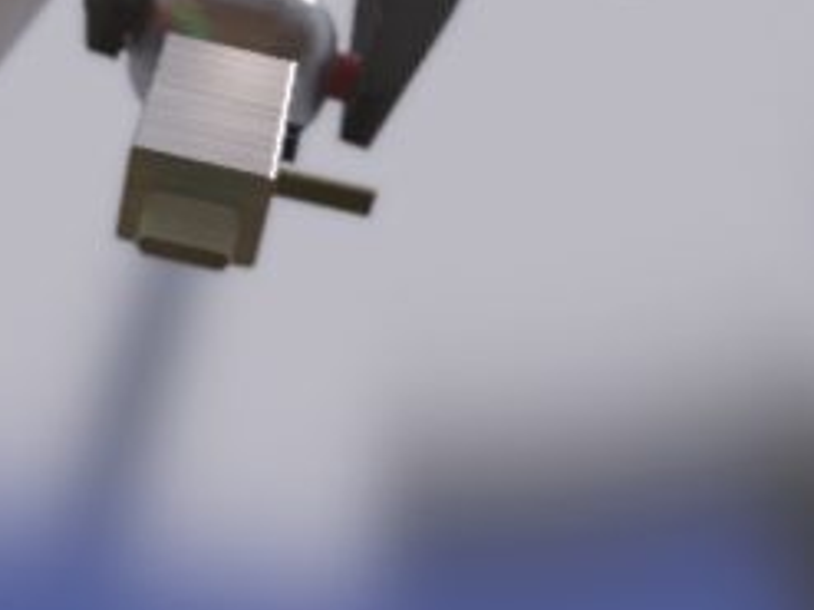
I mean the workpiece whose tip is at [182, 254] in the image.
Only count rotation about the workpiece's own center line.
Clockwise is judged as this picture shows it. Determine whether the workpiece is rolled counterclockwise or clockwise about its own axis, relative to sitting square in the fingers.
counterclockwise
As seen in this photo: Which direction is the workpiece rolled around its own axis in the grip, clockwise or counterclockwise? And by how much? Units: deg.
counterclockwise, 7.1°
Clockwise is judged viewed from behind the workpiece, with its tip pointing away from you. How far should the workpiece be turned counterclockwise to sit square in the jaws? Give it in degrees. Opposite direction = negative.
7.1
